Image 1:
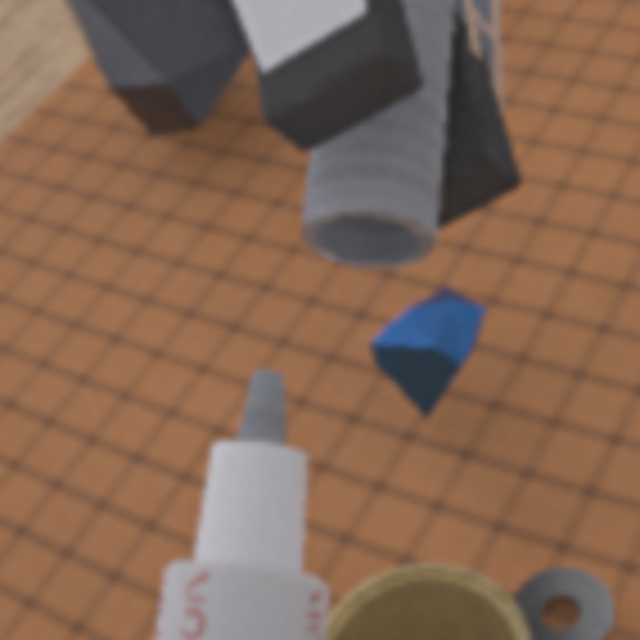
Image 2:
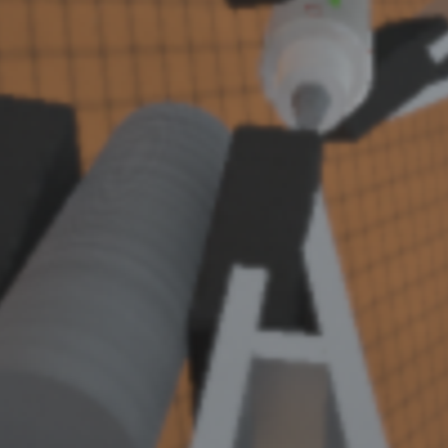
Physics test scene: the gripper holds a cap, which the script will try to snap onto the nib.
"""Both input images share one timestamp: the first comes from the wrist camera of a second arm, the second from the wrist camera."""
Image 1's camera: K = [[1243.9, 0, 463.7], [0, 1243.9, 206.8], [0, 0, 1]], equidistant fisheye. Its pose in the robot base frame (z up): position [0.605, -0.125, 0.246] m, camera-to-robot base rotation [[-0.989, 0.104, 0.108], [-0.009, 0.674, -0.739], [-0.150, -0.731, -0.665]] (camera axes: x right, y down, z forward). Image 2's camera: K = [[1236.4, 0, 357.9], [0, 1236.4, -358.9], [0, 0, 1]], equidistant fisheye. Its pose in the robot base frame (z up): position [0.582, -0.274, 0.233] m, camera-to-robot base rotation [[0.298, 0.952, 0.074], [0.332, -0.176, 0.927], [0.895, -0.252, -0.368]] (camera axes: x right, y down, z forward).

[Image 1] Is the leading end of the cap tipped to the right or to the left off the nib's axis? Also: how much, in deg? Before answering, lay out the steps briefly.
Leading end at (368, 241)
10 mm back along its center line: (378, 140)
If it were straight, that would be at (378, 137)
The difference has a component of 0.2 px to the right
At about 11.3 px/mm, that's 0.2 / 11.3 = 0.0 mm
Its back end leans asin(0.0 / 10) = 0° that way
Answer: 0°
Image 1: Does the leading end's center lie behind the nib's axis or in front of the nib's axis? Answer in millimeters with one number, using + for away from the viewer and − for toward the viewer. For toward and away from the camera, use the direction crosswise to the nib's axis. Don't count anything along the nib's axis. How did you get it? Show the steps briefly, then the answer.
Image 1: leading end at (368, 241), nib at (269, 374)
Image 2: leading end at (176, 165), nib at (308, 121)
Let g be the gap along the axis, d the offset away from image 1's camera, and s the offset to the right in image 1
s ≈ 6.6 mm
In image 1 it looks 12.2 mm out along the axis: 0.96 g - 0.28 d + 0.01 s = 12.2
In image 2 it looks -10.1 mm across the axis (right is positive): -0.76 d - 0.65 s = -10.1
Solving: g = 14.9 mm, d = 7.6 mm
Answer: +7.6
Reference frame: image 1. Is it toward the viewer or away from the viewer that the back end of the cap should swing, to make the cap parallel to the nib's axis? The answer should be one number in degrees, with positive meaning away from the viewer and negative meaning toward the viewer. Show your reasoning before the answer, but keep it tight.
Leading end at (368, 241)
10 mm back along its center line: (378, 140)
If it were straight, that would be at (378, 137)
The difference has a component of 2.8 px away from the viewer
At about 5.24 px/mm, that's 2.8 / 5.24 = 0.5 mm
Its back end leans asin(0.5 / 10) = 3° that way, so its leading end points toward the viewer
Answer: -3
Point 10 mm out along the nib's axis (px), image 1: (284, 251)
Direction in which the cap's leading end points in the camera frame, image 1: [-0.06, 0.88, -0.47]
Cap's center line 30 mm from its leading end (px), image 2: (82, 357)
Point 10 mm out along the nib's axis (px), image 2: (303, 161)
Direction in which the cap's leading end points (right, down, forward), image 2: [0.05, 0.01, 1.00]
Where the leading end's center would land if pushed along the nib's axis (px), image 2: (199, 106)
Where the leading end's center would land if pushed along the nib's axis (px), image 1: (351, 410)
